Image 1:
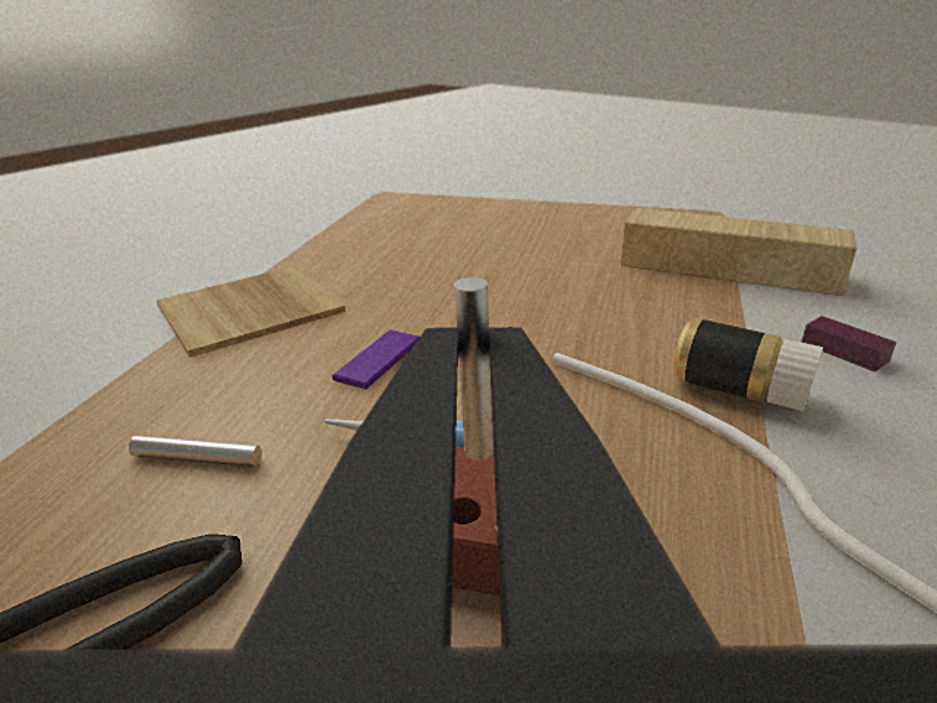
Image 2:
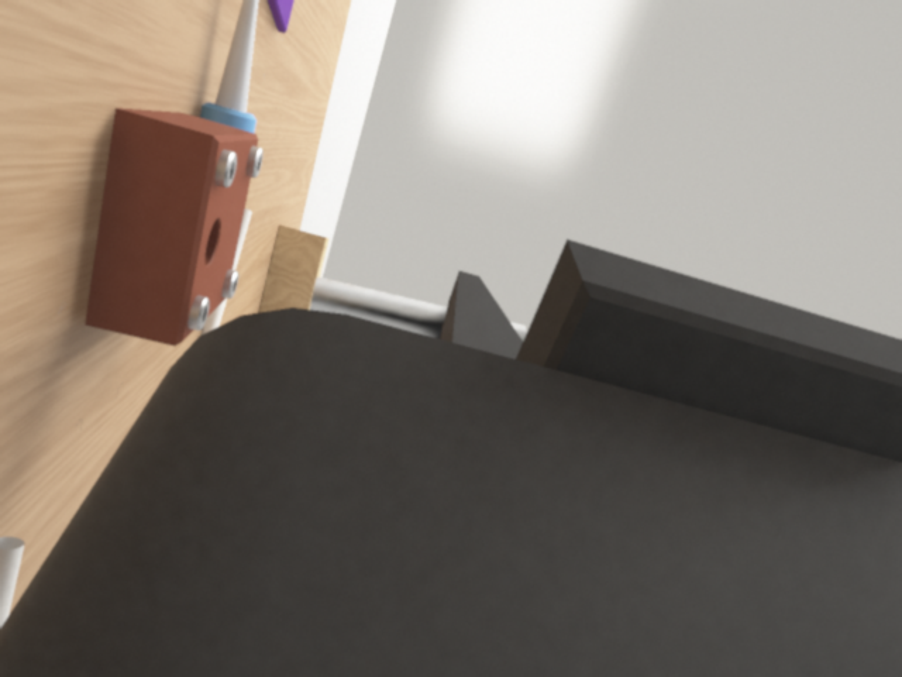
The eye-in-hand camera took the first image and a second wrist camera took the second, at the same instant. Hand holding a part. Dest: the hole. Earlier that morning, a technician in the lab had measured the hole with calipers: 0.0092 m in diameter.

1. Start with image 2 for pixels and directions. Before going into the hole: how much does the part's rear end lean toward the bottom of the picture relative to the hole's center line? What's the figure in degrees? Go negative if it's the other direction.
-1.3
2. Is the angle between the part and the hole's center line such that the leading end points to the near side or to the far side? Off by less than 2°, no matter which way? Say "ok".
ok
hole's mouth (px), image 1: [463, 510]
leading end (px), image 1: [478, 451]
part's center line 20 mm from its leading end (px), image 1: [475, 379]
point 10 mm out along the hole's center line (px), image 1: [462, 480]
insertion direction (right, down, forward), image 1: [0.02, 0.86, 0.51]
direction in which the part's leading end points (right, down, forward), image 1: [0.05, 0.87, 0.50]
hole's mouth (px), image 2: [213, 242]
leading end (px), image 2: [313, 293]
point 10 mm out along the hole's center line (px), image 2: [265, 256]
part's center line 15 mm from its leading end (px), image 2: [388, 310]
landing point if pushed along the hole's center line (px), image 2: [207, 266]
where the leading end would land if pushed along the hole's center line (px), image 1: [480, 515]
